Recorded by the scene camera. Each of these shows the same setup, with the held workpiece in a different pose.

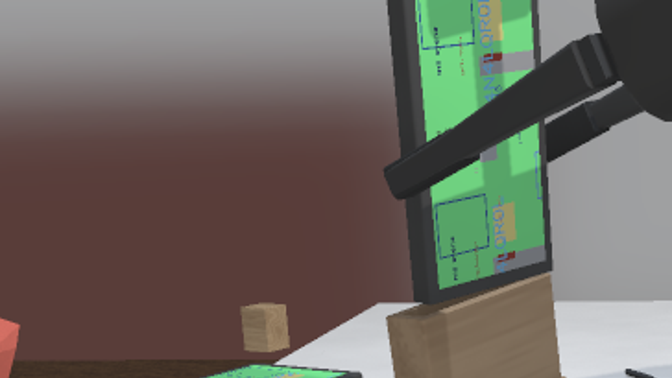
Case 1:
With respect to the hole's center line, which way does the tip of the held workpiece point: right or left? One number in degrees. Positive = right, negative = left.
-3

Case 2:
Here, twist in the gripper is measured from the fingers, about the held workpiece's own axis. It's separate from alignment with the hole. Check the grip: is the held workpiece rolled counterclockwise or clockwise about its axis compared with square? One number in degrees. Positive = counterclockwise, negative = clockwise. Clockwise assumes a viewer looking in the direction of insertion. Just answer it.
-6

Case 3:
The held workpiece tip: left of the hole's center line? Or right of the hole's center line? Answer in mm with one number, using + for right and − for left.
5.9
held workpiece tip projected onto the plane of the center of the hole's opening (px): (486, 288)

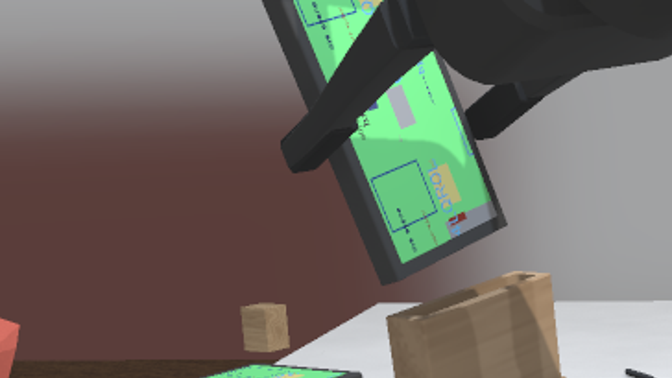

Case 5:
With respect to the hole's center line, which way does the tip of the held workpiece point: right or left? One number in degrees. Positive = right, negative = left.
15

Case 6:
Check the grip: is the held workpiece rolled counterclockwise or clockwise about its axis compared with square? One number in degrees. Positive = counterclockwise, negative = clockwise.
15

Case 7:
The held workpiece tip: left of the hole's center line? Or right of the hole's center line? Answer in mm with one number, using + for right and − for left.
-7.1
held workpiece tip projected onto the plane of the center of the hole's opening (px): (453, 300)

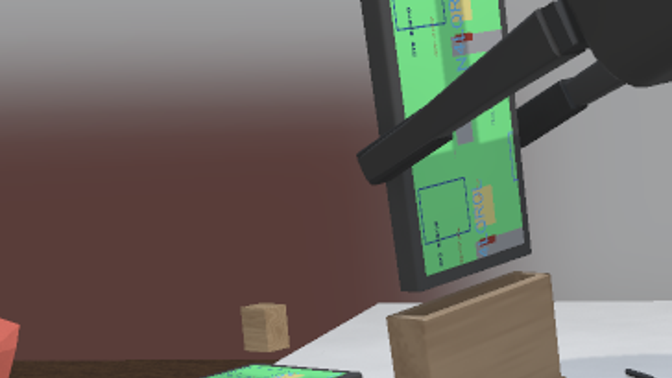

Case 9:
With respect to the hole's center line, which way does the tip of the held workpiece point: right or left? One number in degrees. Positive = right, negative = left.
0

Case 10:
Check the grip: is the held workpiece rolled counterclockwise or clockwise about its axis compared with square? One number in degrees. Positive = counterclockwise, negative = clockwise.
0

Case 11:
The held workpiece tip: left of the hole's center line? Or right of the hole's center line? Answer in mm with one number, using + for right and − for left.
0.0
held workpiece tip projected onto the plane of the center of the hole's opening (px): (471, 294)

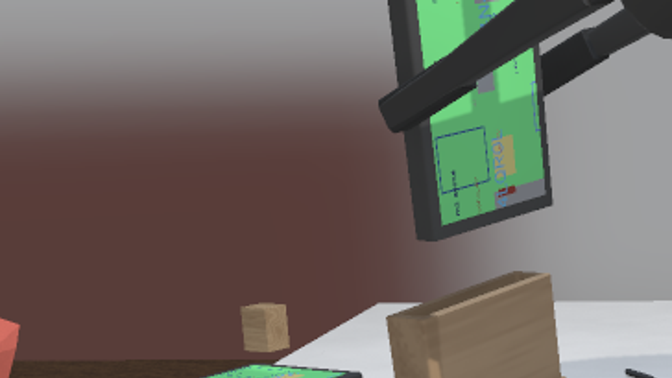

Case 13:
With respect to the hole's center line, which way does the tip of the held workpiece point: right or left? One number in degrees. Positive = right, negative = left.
-1

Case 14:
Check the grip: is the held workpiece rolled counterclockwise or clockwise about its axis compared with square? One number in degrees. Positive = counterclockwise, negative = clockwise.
-3

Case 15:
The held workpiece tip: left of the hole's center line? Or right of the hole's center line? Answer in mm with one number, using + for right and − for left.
9.1
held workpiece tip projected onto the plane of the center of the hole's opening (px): (495, 289)

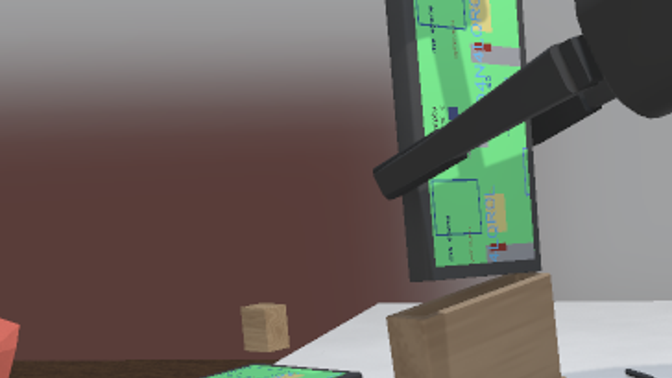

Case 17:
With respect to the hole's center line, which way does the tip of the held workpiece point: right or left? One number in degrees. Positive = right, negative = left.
-2

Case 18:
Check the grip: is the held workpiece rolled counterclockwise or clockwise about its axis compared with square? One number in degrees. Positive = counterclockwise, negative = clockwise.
1

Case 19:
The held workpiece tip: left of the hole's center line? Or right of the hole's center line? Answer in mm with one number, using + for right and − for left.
3.4
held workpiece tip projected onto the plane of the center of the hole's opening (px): (480, 291)

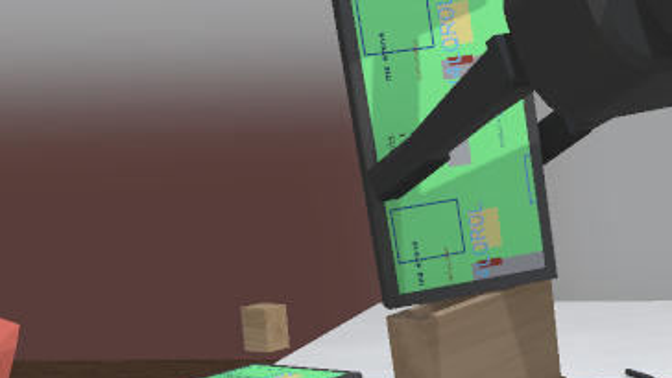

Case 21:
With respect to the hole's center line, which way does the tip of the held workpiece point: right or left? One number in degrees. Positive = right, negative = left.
2

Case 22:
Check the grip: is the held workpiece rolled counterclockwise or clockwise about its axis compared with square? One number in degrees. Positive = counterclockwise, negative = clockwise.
-20

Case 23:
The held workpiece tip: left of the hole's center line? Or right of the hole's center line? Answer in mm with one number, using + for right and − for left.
0.2
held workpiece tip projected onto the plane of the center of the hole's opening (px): (472, 294)

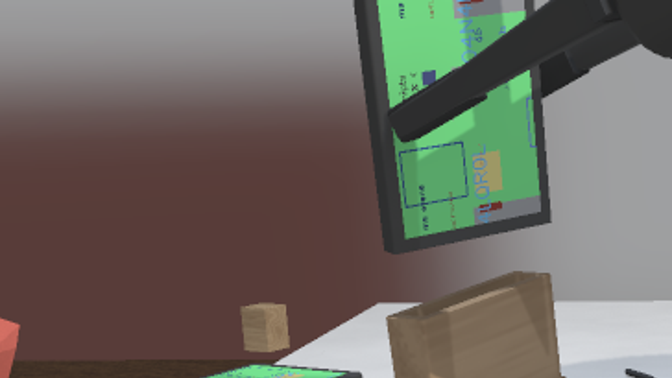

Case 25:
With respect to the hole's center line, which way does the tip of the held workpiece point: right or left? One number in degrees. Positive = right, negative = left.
-1

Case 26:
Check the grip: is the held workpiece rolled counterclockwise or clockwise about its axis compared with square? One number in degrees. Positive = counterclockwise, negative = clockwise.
-23

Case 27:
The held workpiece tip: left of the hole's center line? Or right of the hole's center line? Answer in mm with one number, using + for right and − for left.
2.0
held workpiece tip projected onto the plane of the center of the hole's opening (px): (477, 294)

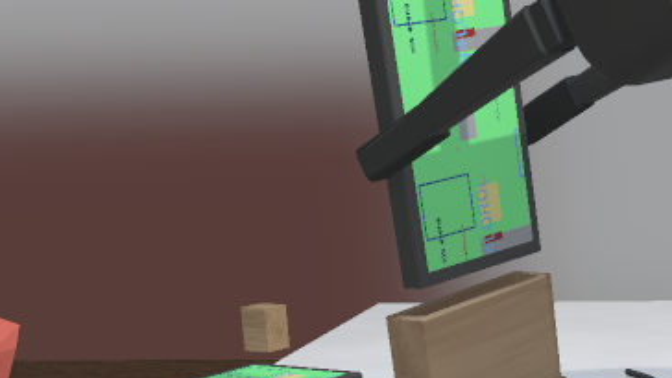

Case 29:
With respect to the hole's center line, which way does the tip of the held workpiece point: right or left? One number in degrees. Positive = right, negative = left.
1

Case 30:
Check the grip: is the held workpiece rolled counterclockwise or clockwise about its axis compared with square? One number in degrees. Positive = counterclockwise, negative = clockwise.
0

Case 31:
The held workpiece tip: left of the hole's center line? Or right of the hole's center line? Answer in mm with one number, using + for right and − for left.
2.5
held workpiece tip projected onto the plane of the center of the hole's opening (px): (478, 294)
